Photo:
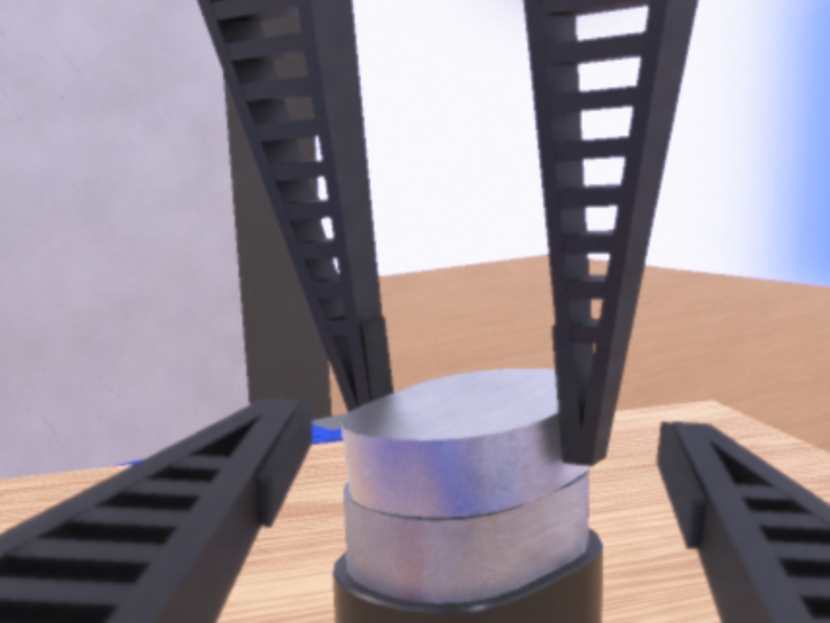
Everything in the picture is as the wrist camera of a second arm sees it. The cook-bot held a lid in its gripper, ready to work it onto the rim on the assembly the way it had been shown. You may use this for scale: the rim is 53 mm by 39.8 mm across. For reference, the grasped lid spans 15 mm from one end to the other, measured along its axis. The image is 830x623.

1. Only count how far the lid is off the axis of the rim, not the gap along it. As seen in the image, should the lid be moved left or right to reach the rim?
Left

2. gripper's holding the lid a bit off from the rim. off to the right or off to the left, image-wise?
to the right

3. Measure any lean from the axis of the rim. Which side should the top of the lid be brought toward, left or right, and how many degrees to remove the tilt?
Right, 4°

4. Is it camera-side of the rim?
Yes.
